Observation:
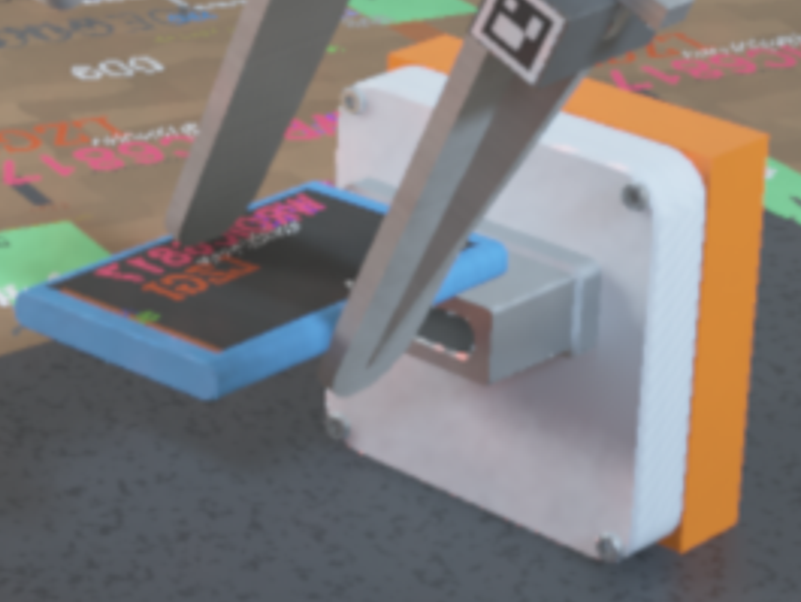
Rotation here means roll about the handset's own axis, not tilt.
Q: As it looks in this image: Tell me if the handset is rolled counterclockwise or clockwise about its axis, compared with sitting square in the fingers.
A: Counterclockwise
